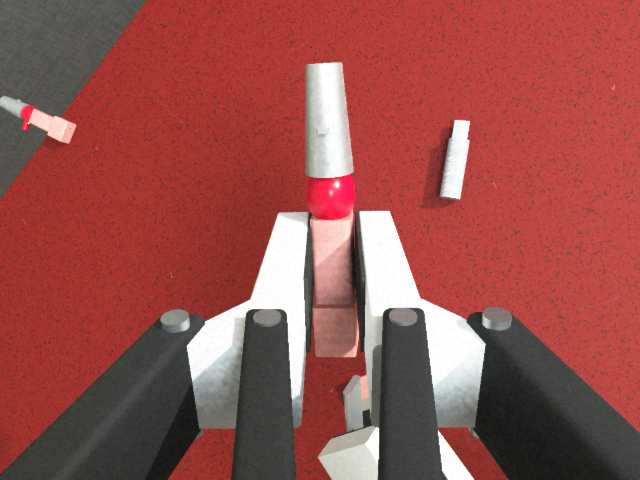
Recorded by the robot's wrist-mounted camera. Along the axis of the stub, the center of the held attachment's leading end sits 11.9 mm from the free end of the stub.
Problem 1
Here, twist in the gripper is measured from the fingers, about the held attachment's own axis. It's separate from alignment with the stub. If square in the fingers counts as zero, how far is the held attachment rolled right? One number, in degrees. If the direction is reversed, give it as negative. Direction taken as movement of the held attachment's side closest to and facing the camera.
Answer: -7

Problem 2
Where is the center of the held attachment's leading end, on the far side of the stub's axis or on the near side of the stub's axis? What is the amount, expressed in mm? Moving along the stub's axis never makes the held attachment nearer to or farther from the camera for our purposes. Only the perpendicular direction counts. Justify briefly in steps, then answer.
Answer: Leading end at (338, 342), stub at (351, 384)
Gap along the axis ≈ 11.9 mm
Pushed straight on, it lands at (341, 379)
Its miss has a component of 5.4 px to the far side
Scale that way ≈ 2.59 px/mm
Offset = 5.4 / 2.59 = 2.1 mm
Answer: Far side, 2.1 mm

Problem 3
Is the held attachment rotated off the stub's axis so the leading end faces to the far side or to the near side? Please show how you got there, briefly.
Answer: If it were straight, the held attachment would be seen about 54° from end-on
It's seen about 63° from end-on
Its back end leans 63 - 54 = 9° to the far side, so its leading end points to the near side
Answer: Near side

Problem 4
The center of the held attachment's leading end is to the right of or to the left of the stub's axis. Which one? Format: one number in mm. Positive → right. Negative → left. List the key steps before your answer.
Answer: Leading end at (338, 342), stub at (351, 384)
Gap along the axis ≈ 11.9 mm
Pushed straight on, it lands at (341, 379)
Its miss has a component of 9.5 px left
Scale that way ≈ 3.89 px/mm
Offset = 9.5 / 3.89 = 2.4 mm
Answer: -2.4

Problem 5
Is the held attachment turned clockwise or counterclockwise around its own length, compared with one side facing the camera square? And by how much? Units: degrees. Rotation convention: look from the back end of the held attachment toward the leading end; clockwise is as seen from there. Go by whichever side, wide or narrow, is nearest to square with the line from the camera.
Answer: Clockwise, 7 degrees

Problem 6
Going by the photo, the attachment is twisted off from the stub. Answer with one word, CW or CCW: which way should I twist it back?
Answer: CW
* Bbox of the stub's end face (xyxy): [343, 375, 360, 394]
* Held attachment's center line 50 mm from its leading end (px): (328, 141)
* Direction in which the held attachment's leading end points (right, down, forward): [0.06, 0.95, 0.30]
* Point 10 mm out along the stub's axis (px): (349, 353)
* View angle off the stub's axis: 50 degrees
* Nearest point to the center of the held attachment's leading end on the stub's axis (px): (349, 347)
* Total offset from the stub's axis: 3.2 mm
